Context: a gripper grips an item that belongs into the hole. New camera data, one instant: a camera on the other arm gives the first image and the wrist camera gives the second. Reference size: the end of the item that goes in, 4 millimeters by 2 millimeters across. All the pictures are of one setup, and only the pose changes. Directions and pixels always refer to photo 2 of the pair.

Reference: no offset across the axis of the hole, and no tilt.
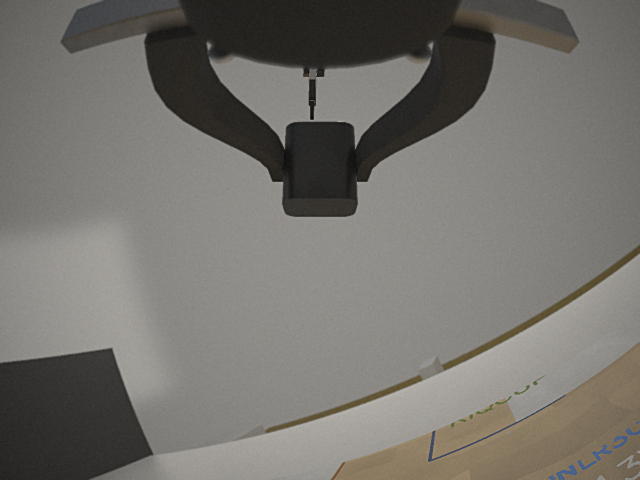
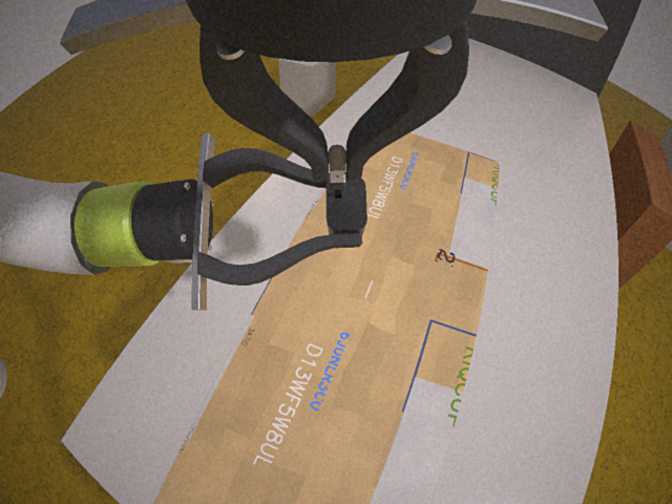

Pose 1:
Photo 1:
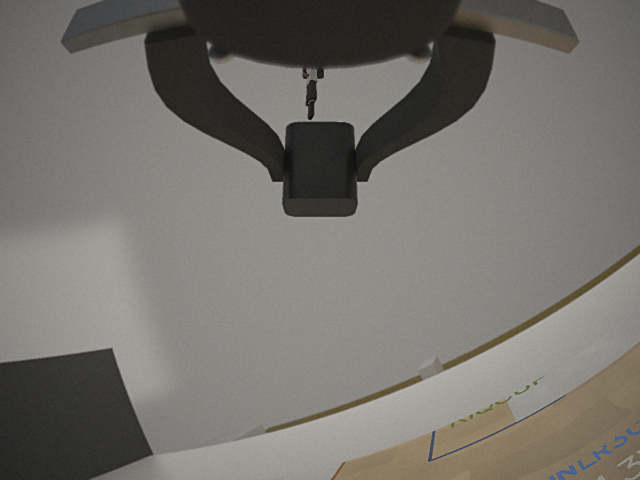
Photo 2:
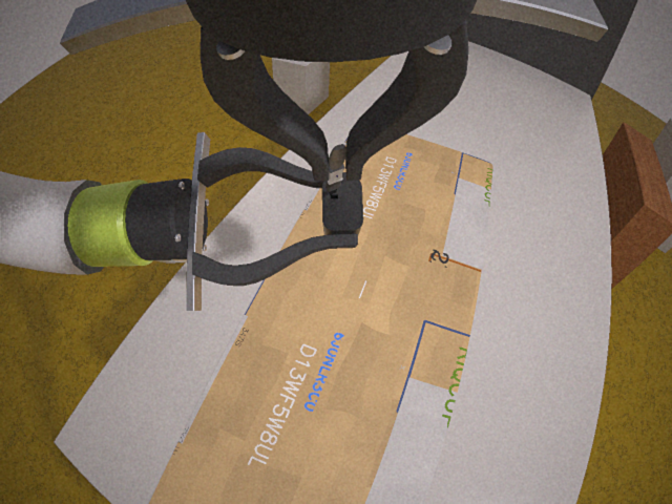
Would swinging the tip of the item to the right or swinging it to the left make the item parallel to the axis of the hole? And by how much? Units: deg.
Right, 2.5°
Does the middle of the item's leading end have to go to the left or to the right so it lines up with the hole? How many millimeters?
Right, 1 mm
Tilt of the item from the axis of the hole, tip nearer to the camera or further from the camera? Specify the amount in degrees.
0.0°
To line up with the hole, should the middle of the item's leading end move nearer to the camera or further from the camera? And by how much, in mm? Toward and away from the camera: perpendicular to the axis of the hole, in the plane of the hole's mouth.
Nearer, 1 mm
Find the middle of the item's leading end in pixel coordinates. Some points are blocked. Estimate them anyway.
(332, 192)
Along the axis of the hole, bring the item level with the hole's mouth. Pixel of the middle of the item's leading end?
(332, 195)
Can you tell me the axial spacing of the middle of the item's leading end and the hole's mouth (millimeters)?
6 mm

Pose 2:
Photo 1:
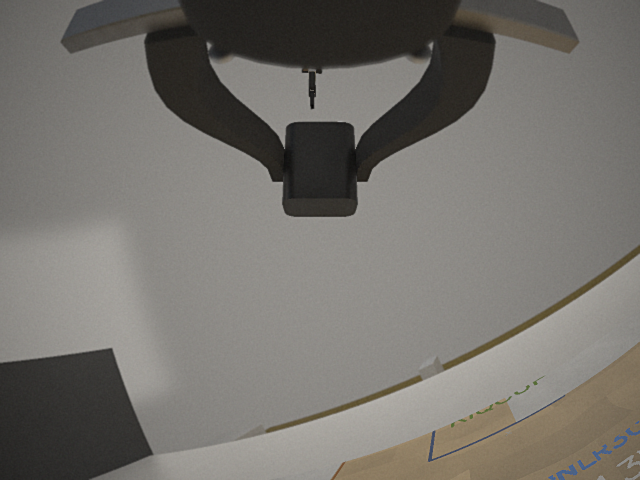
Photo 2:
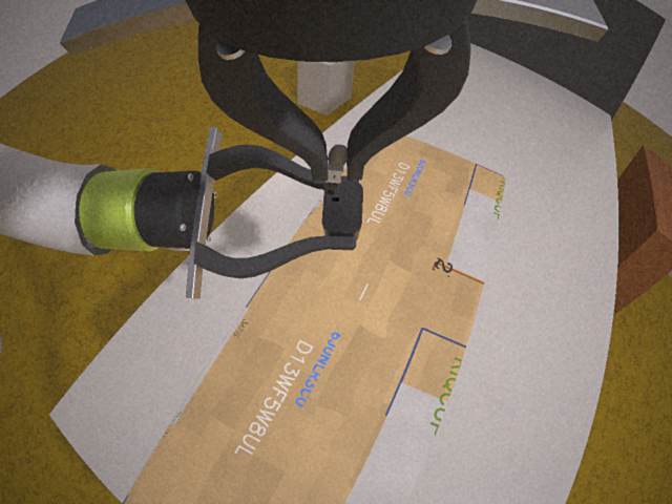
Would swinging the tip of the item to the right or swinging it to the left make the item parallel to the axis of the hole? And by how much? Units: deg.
Right, 5.4°
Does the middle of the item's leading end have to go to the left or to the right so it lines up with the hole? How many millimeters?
Right, 3 mm
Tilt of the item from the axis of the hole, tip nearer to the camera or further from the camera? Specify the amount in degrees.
0.0°
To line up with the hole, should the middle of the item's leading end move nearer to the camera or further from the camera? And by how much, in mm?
0 mm
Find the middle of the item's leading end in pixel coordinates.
(330, 193)
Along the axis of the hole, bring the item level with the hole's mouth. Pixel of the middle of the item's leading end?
(330, 199)
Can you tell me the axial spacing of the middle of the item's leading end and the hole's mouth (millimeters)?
12 mm

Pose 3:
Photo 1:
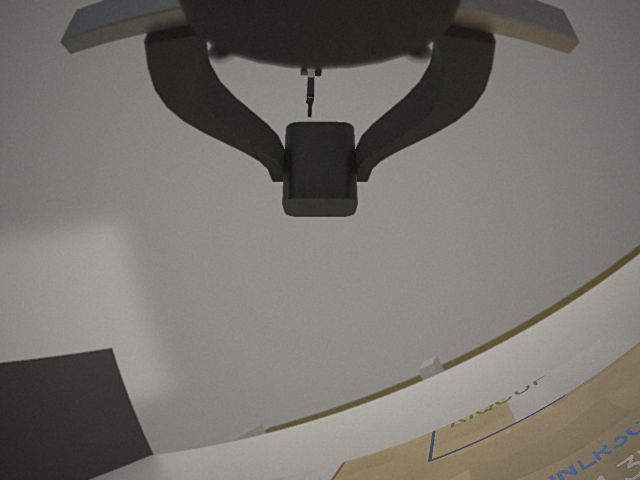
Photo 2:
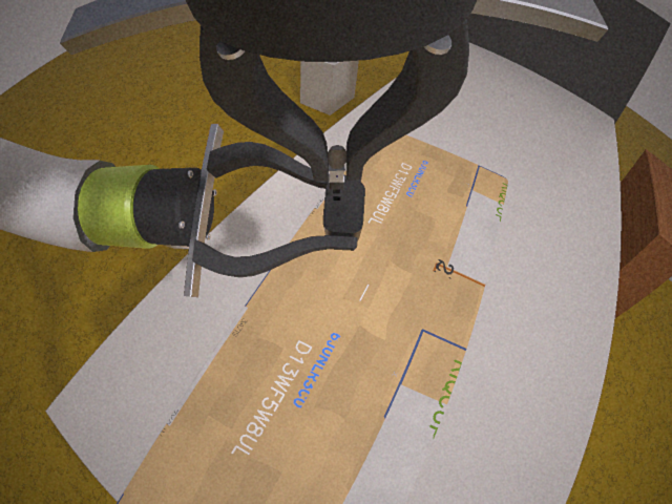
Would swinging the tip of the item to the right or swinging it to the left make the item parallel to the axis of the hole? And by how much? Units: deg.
Right, 1.0°
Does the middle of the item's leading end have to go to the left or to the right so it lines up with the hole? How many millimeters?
0 mm
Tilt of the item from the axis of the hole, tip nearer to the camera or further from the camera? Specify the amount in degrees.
Further, 0.6°
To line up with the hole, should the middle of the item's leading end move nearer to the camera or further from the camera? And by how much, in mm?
Nearer, 1 mm
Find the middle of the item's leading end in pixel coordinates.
(336, 192)
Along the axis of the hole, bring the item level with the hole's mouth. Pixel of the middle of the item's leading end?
(336, 196)
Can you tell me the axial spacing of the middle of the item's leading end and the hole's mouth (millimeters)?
8 mm
